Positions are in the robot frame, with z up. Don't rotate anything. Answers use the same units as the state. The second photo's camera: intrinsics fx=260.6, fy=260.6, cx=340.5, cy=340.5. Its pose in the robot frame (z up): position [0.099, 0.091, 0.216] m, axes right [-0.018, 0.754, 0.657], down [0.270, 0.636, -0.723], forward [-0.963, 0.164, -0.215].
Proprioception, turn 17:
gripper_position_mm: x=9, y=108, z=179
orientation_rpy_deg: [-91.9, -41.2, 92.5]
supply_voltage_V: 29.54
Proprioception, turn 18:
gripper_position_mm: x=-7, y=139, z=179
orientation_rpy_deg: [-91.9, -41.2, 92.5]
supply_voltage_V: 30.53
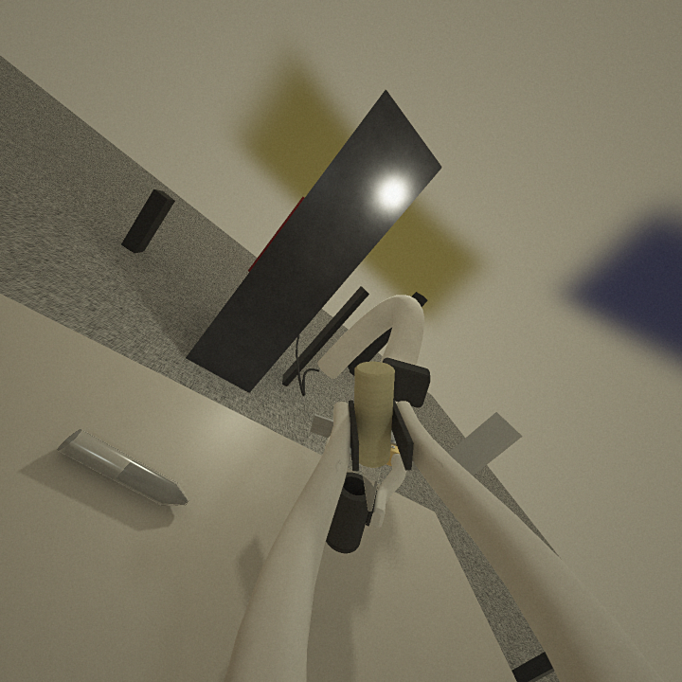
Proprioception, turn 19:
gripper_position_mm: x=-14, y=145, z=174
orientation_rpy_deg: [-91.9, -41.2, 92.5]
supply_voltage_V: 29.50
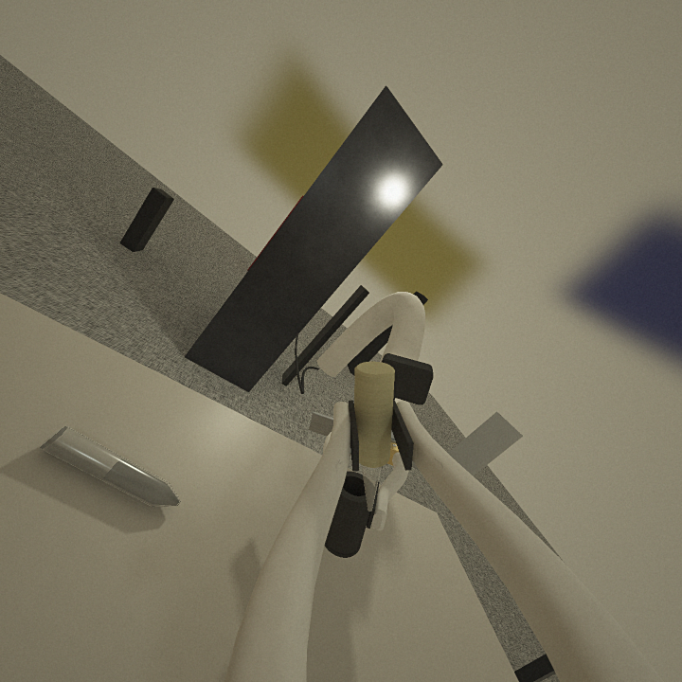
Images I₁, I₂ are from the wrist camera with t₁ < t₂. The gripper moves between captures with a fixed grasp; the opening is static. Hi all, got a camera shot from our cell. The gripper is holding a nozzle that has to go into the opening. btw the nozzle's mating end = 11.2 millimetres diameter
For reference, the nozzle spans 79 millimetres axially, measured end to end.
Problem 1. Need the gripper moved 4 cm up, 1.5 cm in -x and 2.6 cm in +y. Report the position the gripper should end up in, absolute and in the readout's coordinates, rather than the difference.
x=-29, y=171, z=214

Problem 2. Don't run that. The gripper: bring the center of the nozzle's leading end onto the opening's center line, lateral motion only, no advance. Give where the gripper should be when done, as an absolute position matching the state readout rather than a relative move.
x=-34, y=141, z=169

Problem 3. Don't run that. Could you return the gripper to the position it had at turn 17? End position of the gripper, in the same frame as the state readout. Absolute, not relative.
x=9, y=108, z=179
